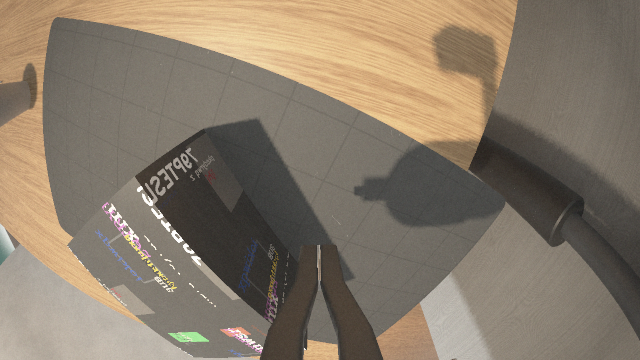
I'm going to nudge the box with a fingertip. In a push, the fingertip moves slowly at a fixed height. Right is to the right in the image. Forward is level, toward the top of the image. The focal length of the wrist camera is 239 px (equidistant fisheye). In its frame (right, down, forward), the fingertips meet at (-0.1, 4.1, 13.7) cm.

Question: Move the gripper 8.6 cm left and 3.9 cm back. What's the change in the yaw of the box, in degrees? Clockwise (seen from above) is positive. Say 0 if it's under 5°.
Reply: 0

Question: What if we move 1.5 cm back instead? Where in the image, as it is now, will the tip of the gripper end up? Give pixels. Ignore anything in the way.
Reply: (318, 266)

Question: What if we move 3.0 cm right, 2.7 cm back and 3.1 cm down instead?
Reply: (356, 246)

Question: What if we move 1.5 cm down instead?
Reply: (318, 234)

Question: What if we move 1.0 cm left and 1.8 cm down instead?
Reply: (302, 231)

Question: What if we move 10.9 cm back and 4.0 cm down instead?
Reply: (318, 299)

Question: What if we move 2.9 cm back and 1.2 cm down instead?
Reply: (318, 268)

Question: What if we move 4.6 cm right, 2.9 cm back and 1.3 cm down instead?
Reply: (382, 264)
